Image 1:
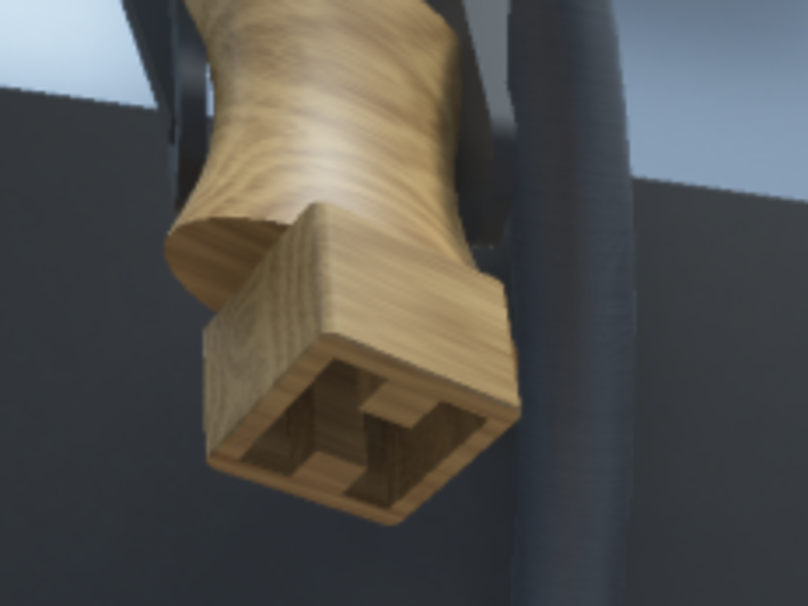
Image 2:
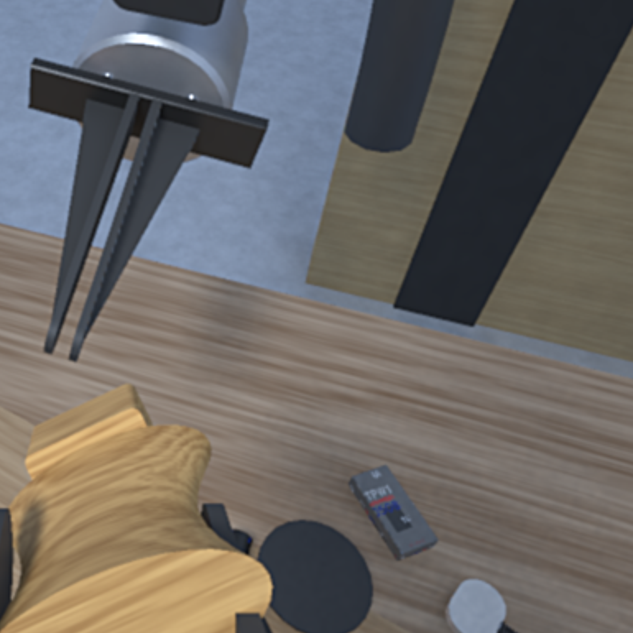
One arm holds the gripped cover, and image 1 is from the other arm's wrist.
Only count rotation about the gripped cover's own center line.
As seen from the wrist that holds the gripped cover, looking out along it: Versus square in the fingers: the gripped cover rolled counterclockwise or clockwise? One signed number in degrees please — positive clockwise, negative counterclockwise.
-24
